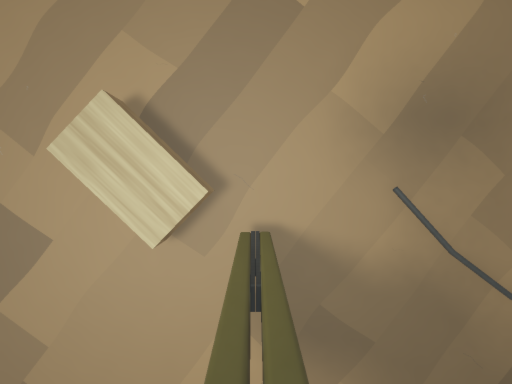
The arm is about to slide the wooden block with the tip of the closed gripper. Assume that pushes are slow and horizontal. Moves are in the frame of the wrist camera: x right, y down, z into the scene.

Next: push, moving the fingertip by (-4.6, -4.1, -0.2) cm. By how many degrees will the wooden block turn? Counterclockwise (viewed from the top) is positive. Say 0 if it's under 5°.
17

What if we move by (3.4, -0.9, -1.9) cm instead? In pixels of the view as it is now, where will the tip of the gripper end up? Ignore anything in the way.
(322, 232)

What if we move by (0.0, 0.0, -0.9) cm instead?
(255, 246)
